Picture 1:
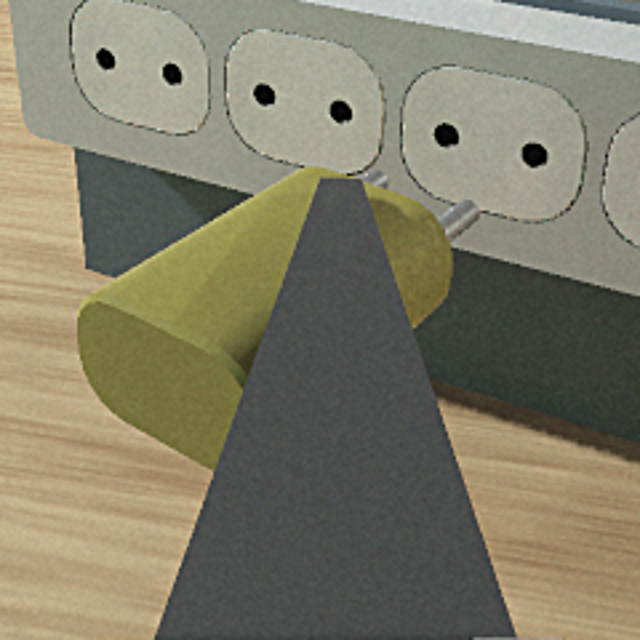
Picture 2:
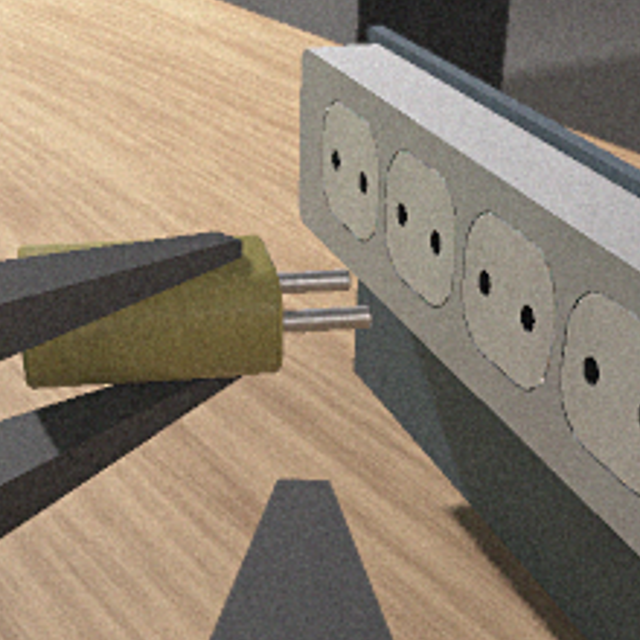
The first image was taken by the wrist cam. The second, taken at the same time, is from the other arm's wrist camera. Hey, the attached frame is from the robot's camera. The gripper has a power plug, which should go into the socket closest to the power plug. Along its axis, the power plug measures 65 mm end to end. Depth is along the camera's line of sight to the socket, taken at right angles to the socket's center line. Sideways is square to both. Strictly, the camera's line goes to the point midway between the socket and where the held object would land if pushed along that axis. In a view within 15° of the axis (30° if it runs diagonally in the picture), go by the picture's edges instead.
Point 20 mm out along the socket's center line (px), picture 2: [417, 312]
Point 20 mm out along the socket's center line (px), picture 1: [455, 186]
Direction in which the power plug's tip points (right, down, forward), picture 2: [0.98, -0.08, 0.19]
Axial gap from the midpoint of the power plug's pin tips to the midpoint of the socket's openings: 32.2 mm
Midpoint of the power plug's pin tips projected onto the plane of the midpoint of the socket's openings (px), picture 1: [482, 126]
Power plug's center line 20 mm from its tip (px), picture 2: [259, 303]
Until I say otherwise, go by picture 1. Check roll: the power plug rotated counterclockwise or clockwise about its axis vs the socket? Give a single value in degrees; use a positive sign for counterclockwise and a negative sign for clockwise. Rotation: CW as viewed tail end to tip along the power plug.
+1
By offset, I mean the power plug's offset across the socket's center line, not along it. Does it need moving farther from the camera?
Yes.
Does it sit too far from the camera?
No.
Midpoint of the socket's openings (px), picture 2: [505, 300]
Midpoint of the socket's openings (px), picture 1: [489, 145]
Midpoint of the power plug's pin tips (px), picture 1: [423, 194]
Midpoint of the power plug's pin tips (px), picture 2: [359, 297]
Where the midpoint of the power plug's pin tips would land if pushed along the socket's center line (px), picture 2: [503, 279]
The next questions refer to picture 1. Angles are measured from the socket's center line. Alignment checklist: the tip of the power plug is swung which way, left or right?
right
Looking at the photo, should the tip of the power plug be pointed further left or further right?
It should be pointed further left.
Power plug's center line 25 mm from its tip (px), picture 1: [341, 254]
